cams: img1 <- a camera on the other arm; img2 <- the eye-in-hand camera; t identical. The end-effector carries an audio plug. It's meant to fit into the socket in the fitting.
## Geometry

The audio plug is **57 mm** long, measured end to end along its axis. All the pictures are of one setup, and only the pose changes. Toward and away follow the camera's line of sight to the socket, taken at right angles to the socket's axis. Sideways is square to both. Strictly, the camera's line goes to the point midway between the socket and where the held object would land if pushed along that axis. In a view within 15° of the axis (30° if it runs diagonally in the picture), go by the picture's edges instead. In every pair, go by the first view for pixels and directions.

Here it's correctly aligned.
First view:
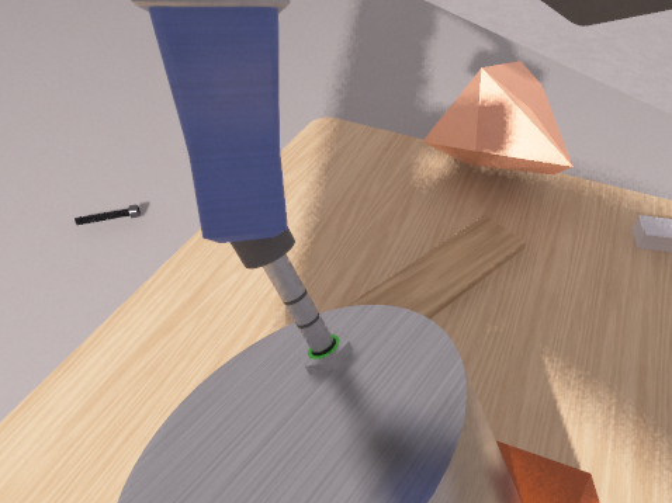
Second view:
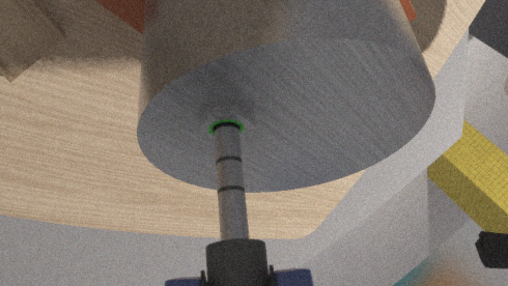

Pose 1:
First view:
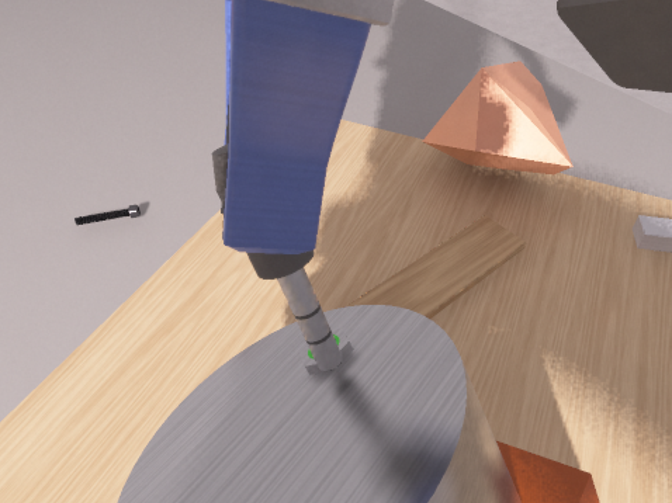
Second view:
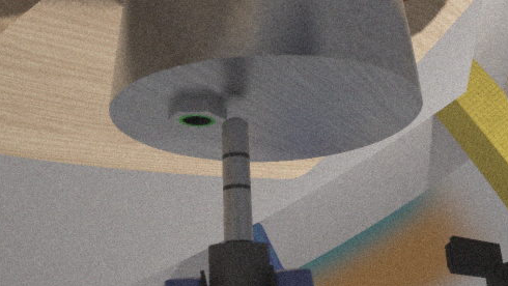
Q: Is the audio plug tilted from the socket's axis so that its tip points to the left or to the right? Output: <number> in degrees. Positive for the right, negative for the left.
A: -4
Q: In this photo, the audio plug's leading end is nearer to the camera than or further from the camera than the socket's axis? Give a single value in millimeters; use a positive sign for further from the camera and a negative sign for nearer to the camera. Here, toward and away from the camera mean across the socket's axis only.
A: -9
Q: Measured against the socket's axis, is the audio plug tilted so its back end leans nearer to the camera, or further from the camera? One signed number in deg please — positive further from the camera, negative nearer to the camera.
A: -2
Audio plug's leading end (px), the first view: (331, 364)

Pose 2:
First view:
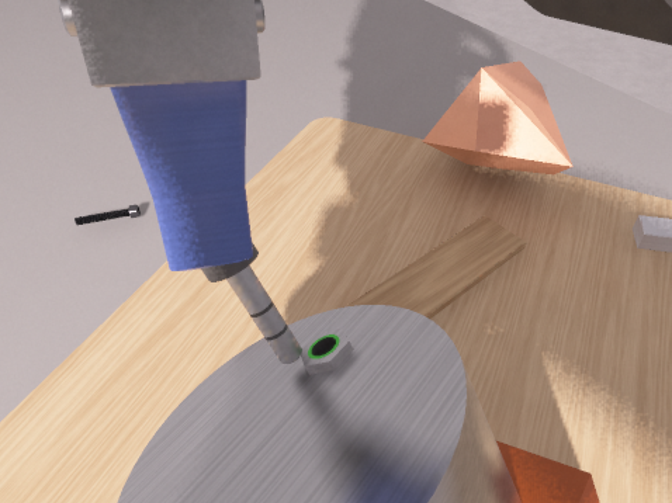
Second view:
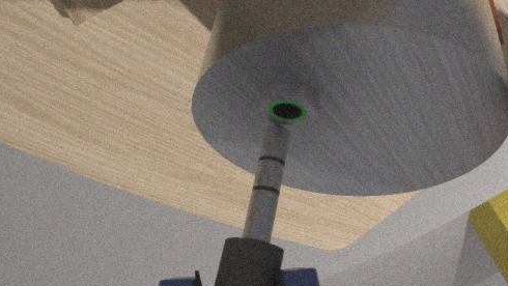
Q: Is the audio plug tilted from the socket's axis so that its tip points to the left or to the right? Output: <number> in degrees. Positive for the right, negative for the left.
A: 1
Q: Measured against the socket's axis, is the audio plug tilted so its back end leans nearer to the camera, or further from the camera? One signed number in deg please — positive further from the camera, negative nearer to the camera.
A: 2
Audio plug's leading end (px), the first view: (293, 357)
